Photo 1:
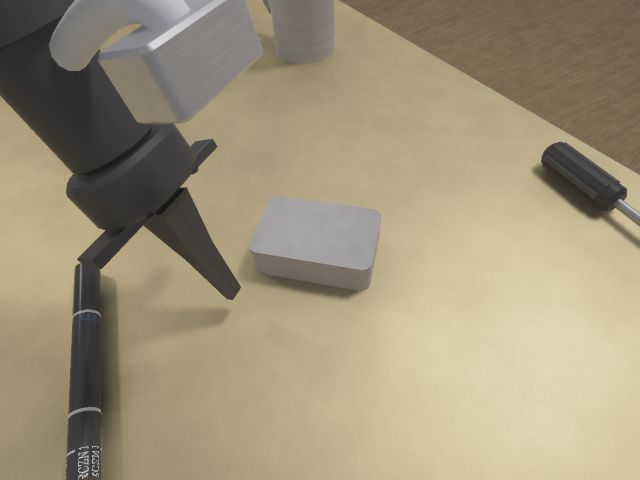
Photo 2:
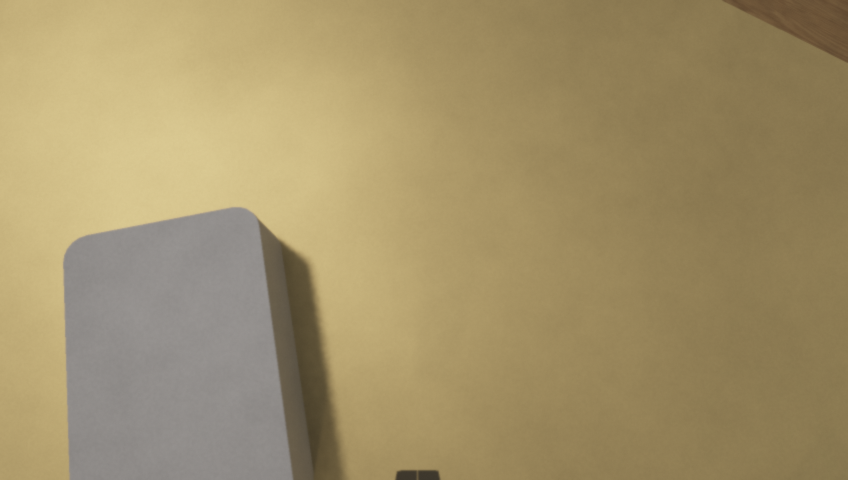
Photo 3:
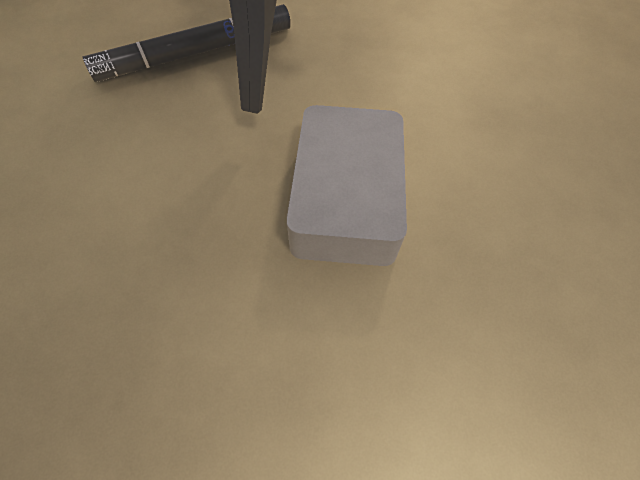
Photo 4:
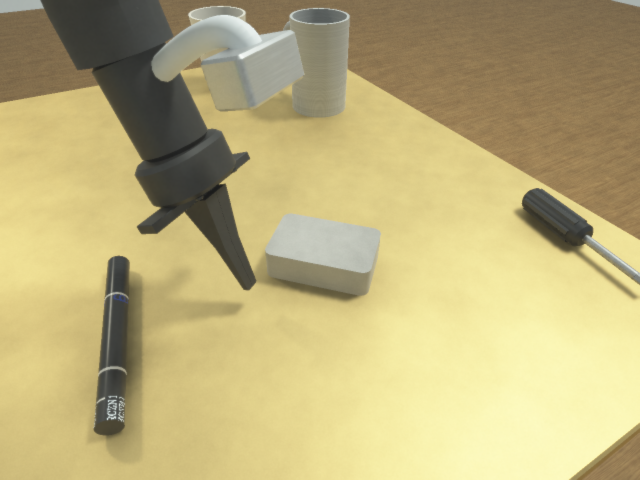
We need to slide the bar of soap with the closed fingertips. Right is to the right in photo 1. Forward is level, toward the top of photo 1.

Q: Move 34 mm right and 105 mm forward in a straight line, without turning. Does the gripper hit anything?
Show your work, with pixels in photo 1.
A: Path of the gripper's tip: [234, 294] to [295, 178]
Height above the table: 19 mm to 19 mm
After 25 mm, a finger hits the bar of soap at [253, 251].
Answer: Yes
